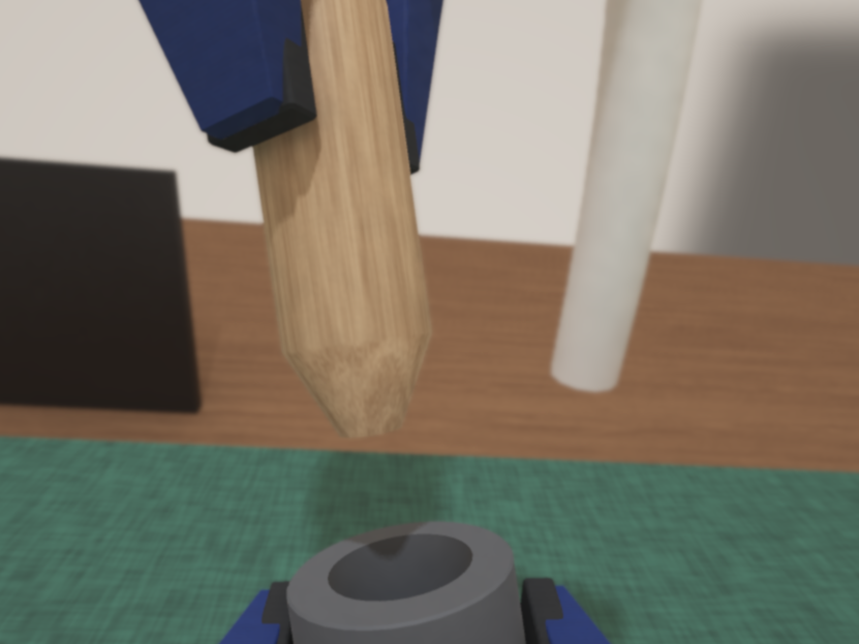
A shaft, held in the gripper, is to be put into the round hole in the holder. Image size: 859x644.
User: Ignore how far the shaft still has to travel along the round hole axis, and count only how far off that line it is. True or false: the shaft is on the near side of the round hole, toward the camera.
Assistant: True
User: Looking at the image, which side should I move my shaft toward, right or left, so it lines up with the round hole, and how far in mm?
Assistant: Right, 1.7 mm
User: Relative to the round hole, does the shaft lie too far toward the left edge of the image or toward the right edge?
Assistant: It lies too far toward the left edge.
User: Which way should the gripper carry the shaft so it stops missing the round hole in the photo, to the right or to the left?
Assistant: It should carry it to the right.
